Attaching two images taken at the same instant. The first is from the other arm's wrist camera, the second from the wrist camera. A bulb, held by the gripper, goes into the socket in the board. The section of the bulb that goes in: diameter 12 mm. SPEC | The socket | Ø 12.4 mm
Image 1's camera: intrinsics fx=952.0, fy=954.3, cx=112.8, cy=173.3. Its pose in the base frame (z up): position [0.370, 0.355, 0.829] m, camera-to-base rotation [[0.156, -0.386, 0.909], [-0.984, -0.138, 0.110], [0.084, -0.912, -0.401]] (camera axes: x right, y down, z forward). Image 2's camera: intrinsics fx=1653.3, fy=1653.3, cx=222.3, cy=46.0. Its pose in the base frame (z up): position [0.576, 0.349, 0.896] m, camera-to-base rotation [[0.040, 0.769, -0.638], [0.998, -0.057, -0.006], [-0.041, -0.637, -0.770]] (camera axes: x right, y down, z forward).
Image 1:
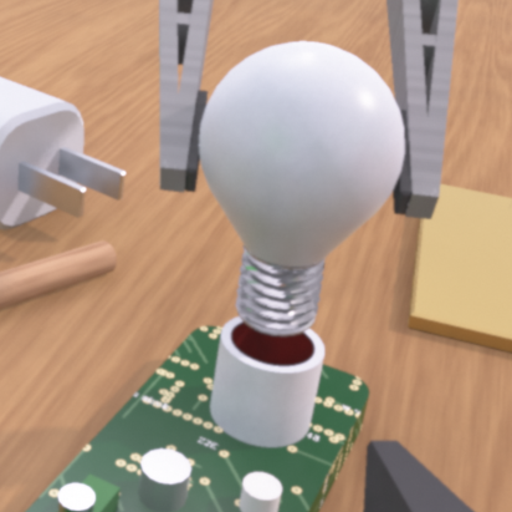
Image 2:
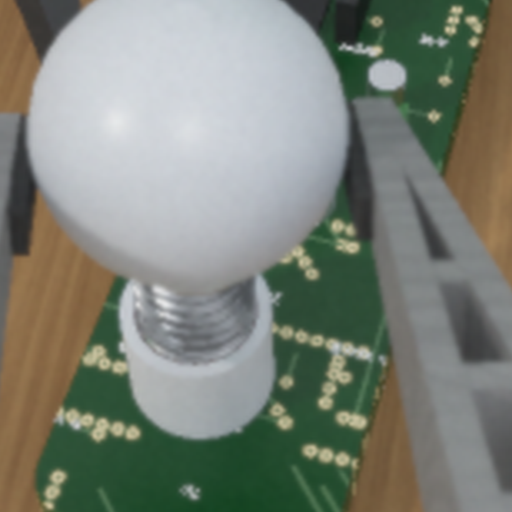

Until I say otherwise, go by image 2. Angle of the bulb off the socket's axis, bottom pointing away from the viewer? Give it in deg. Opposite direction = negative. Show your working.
Bottom at (195, 314)
30 mm back along its center line: (187, 111)
If it were straight, that would be at (176, 129)
The difference has a component of 17.3 px away from the viewer
At about 9.56 px/mm, that's 17.3 / 9.56 = 1.8 mm
Its rear end leans asin(1.8 / 30) = 3° that way, so its bottom points toward the viewer
Answer: -3
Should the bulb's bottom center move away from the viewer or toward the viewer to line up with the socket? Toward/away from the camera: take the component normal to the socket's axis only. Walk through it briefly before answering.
Image 2: bottom at (195, 314), socket at (195, 309)
Image 1: bottom at (275, 313), socket at (272, 341)
Let g be the gap along the axis, d the offset away from image 2's camera, and s the offset to the right in image 2
s ≈ -0.1 mm
In image 2 it looks -0.5 mm out along the axis: 0.51 g + 0.86 d = -0.5
In image 1 it looks 4.1 mm out along the axis: 0.85 g - 0.53 d - 0.08 s = 4.1
Solving: g = 3.2 mm, d = -2.5 mm
Answer: away
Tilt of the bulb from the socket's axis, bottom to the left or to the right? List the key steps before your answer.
Bottom at (195, 314)
30 mm back along its center line: (187, 111)
If it were straight, that would be at (176, 129)
The difference has a component of 13.2 px to the right
At about 12.0 px/mm, that's 13.2 / 12.0 = 1.1 mm
Its rear end leans asin(1.1 / 30) = 2° that way, so its bottom points to the left
Answer: left
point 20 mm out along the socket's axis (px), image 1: (294, 219)
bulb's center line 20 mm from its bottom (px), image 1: (292, 193)
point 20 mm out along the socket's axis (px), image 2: (183, 194)
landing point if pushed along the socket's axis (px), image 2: (197, 331)
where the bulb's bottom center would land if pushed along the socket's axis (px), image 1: (272, 332)
